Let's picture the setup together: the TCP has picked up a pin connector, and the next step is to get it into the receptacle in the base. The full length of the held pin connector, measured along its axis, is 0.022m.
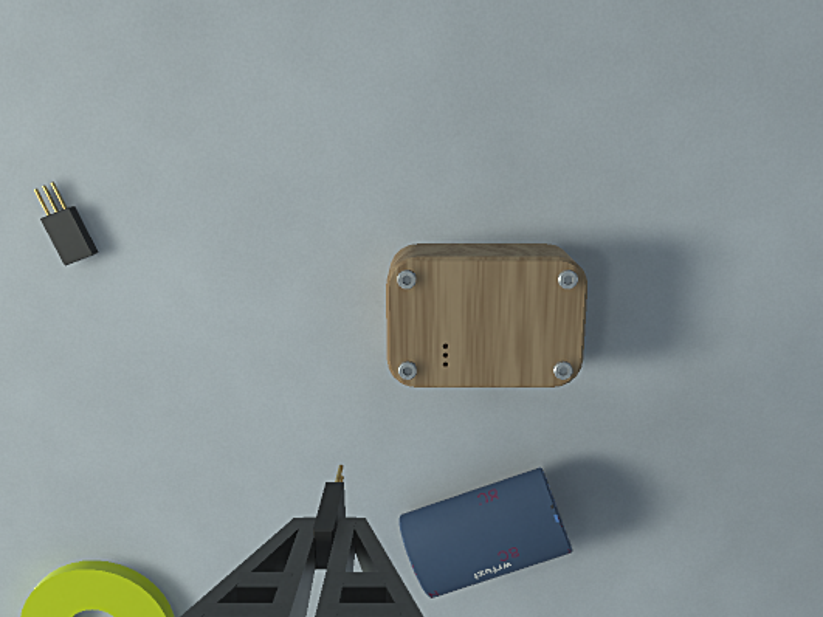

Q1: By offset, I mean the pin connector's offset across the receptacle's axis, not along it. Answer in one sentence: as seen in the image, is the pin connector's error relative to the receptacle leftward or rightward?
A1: Its error is leftward.
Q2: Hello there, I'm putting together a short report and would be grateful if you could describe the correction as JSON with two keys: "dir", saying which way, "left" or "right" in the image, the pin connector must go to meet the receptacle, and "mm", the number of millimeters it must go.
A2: {"dir": "right", "mm": 21.2}
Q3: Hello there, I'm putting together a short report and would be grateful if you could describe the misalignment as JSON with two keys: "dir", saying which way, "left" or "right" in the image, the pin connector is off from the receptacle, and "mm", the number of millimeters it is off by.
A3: {"dir": "left", "mm": 21.2}
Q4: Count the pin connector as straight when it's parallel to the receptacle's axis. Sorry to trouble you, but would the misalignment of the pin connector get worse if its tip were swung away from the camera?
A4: No
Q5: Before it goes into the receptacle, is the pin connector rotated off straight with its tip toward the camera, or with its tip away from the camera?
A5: It's rotated with its tip toward the camera.
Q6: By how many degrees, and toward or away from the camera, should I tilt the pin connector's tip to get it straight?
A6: 4 degrees, away from the camera.
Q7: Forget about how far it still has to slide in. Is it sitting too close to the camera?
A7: No
